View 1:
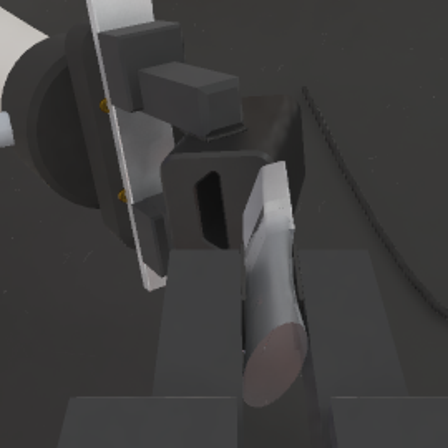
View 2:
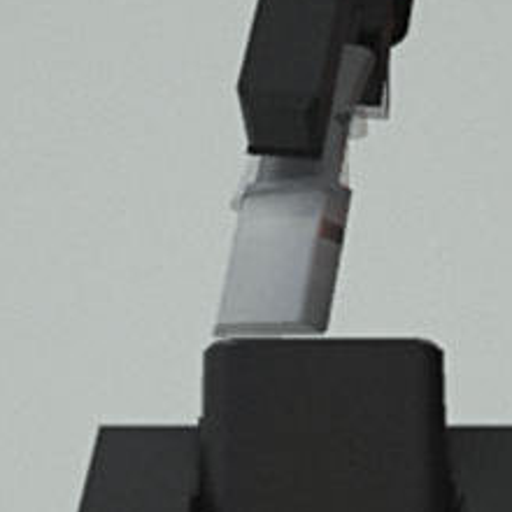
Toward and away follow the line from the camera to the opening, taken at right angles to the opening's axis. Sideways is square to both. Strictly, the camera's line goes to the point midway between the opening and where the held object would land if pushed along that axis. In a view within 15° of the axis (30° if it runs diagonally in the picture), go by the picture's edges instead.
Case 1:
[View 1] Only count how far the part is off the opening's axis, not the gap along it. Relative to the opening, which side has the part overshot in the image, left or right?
Right

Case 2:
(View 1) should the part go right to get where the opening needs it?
no

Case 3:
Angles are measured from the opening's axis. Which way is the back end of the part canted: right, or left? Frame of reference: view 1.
It's canted right.

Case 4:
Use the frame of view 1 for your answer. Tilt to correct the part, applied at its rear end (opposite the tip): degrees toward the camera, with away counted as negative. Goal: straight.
4°

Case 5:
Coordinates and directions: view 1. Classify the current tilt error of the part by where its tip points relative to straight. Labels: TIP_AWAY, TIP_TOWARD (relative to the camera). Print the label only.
TIP_TOWARD

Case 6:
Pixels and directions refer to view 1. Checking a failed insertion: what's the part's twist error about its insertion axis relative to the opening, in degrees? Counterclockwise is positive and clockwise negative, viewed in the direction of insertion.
-25°

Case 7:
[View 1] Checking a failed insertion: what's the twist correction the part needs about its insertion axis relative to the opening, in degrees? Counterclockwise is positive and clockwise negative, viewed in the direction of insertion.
25°

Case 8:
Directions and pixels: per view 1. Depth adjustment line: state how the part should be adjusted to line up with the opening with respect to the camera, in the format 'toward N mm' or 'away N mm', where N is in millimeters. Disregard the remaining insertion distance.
away 15.9 mm

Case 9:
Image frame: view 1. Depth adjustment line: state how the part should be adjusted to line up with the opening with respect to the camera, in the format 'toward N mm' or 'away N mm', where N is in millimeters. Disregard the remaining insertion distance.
away 15.9 mm

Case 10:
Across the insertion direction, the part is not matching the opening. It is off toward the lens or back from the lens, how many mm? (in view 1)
Toward the lens, 15.9 mm.
